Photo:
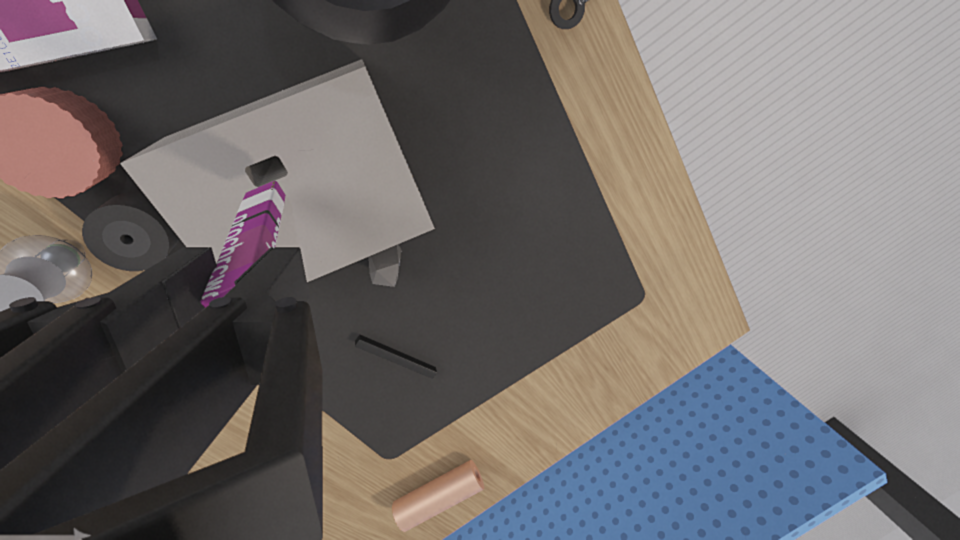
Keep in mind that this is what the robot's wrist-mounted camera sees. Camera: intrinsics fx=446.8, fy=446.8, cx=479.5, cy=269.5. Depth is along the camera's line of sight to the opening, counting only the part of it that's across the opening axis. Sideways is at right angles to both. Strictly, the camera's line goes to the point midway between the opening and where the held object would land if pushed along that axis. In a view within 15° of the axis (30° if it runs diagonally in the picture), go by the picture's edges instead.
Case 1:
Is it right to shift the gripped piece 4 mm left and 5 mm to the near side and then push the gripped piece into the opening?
No. Swing the gripped piece's tail end 3 degrees left, pivoting on its tip. Then make that move, and push it straight in.
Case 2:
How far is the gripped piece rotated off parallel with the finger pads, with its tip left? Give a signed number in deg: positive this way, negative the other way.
16
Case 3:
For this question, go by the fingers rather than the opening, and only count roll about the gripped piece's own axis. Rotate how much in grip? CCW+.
-18°
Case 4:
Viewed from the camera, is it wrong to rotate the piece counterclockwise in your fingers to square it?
Yes
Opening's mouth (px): (266, 171)
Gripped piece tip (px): (265, 194)
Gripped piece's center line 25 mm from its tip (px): (258, 217)
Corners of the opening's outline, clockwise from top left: (242, 168), (277, 154), (289, 174), (255, 188)
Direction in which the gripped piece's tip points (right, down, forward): [-0.28, -0.50, 0.82]
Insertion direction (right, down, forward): [-0.25, -0.46, 0.85]
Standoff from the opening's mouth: 15 mm
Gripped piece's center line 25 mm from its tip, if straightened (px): (255, 214)
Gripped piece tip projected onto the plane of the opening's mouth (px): (270, 184)
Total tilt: 4 degrees
